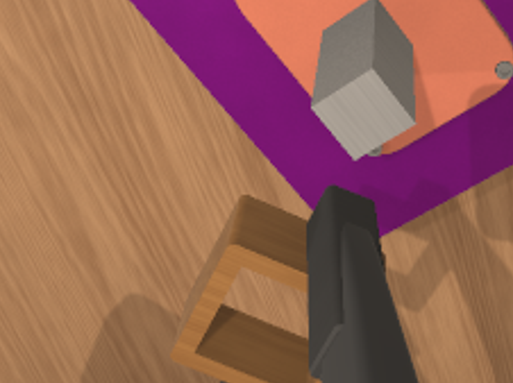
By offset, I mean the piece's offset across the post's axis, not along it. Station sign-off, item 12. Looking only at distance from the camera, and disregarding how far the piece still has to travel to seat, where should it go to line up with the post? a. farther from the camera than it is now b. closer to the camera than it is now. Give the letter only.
a

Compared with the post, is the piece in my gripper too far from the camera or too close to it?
It's too close to the camera.

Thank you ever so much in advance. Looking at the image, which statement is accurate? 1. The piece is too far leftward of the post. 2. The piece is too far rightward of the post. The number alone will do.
1

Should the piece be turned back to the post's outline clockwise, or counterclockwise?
clockwise

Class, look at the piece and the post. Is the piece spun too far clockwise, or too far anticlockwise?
anticlockwise
